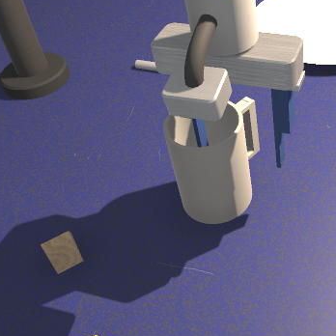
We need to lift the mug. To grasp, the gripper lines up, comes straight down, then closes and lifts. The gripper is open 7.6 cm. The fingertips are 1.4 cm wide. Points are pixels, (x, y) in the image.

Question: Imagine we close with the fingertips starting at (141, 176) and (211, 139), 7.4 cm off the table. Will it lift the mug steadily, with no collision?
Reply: Yes.
